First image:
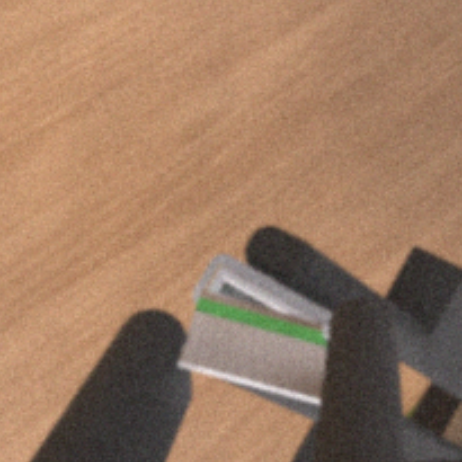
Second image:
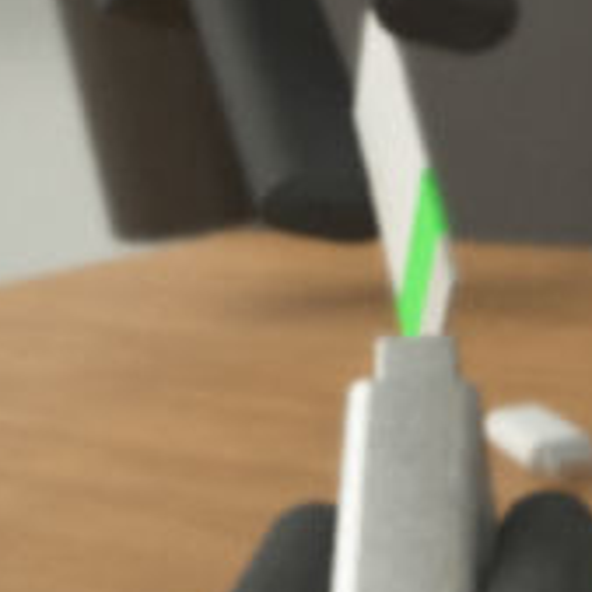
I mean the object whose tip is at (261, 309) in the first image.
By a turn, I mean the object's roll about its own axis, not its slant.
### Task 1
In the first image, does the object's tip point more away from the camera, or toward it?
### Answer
Away

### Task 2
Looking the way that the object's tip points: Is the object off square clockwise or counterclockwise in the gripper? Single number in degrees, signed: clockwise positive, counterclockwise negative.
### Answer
+20.6

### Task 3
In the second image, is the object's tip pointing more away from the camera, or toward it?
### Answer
Toward
